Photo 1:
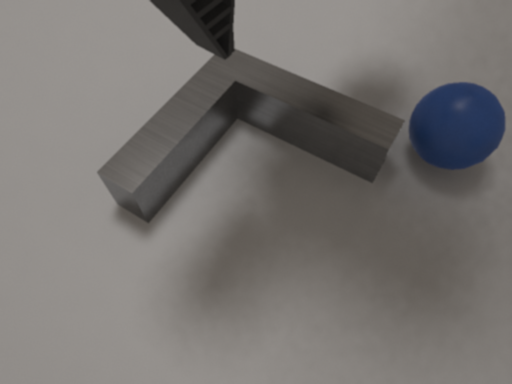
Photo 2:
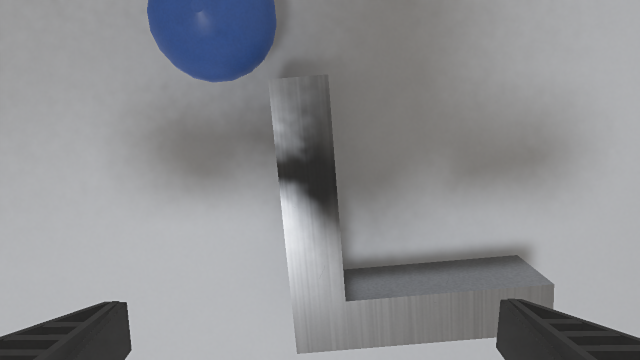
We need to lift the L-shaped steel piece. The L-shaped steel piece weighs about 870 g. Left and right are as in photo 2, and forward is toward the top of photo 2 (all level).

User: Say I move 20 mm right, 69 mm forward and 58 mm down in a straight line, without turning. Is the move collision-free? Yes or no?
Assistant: No
